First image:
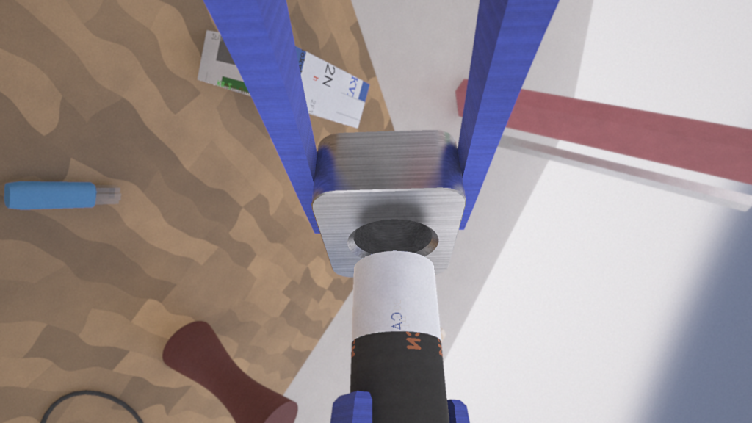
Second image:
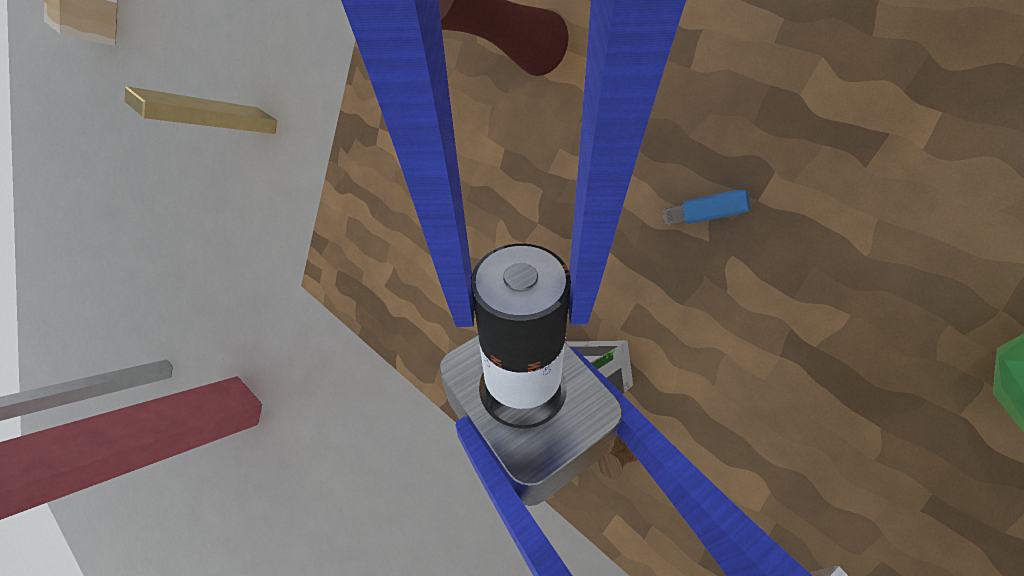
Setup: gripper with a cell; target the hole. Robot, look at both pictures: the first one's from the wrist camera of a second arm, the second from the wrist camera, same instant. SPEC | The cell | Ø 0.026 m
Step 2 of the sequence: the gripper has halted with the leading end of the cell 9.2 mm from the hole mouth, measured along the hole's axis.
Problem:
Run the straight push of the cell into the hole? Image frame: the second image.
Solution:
Yes. It's lined up and straight, so guide it straight in.
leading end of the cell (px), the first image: [393, 268]
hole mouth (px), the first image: [392, 243]
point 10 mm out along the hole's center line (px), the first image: [393, 270]
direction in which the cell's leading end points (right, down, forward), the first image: [-0.01, -0.83, 0.56]
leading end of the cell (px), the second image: [522, 373]
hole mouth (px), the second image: [523, 386]
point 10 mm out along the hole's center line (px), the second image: [522, 372]
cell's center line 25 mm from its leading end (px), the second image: [521, 332]
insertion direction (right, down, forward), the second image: [0.02, 0.63, 0.78]
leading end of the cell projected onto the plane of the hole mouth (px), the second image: [523, 386]
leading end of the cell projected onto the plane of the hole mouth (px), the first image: [392, 243]
